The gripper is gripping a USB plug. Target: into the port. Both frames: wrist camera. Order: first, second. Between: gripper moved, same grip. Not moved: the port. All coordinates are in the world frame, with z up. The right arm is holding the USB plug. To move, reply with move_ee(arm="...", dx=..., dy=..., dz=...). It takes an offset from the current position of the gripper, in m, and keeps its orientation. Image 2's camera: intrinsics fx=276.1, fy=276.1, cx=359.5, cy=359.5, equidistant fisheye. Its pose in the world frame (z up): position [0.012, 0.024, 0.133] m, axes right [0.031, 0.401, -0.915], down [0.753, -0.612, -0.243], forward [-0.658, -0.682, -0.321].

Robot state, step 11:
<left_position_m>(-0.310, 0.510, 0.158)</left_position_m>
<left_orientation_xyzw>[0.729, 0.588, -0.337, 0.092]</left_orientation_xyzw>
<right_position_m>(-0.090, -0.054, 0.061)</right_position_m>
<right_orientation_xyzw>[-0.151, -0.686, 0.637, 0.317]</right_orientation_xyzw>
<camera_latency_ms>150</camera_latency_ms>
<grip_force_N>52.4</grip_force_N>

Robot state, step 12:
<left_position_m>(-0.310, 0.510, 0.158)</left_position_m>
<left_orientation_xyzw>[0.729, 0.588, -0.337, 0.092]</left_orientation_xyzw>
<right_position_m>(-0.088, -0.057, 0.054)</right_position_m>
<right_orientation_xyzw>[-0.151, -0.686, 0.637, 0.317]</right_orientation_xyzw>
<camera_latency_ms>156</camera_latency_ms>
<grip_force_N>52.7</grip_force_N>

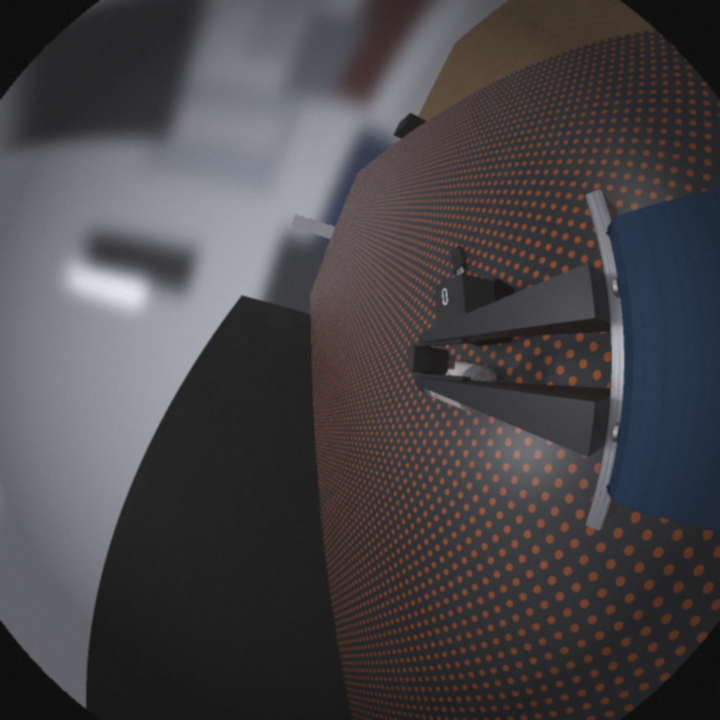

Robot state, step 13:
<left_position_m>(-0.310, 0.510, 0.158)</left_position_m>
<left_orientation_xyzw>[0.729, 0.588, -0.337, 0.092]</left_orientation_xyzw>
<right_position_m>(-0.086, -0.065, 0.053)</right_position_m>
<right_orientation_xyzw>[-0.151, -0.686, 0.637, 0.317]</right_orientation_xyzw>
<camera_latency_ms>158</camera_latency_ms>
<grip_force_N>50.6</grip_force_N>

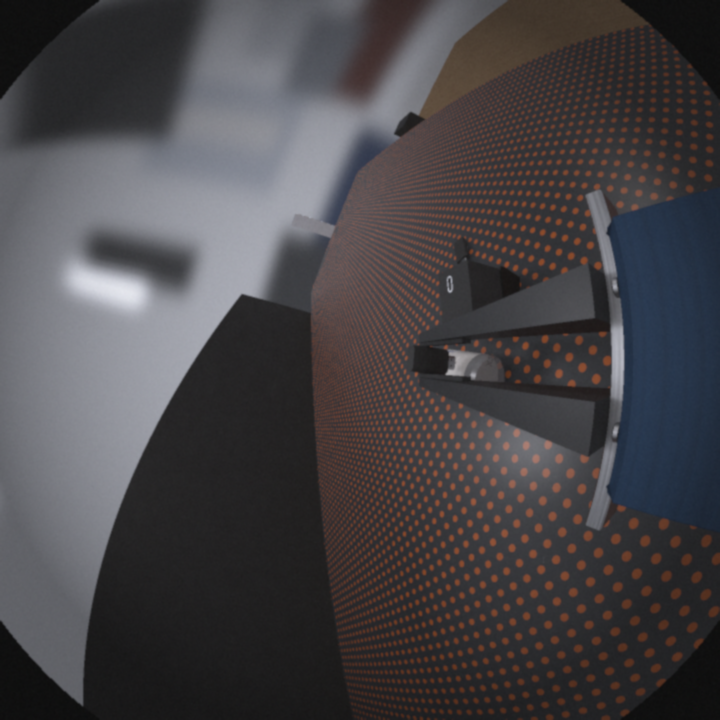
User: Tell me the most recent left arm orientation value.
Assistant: [0.729, 0.588, -0.337, 0.092]

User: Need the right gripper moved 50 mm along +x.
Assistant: move_ee(arm="right", dx=0.050, dy=0.000, dz=0.000)
